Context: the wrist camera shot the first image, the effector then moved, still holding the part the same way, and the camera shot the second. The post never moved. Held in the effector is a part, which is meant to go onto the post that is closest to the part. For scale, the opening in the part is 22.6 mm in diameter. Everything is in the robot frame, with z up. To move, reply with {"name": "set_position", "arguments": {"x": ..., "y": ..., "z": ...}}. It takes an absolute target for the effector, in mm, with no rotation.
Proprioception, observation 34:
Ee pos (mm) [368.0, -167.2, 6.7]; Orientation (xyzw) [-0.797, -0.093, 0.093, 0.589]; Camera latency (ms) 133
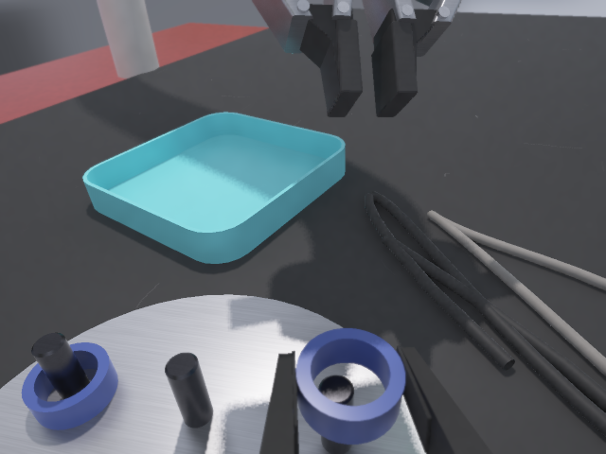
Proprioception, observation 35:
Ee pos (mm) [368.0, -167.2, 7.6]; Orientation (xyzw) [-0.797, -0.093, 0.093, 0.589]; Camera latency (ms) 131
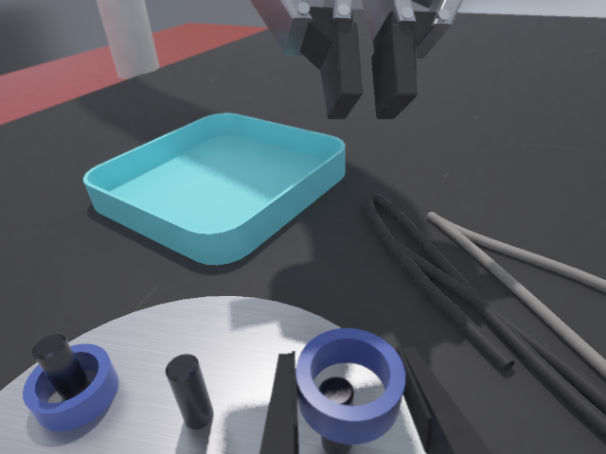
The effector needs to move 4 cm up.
{"name": "set_position", "arguments": {"x": 368.0, "y": -167.2, "z": 47.6}}
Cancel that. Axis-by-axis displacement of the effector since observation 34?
[0.0, 0.0, 0.9]
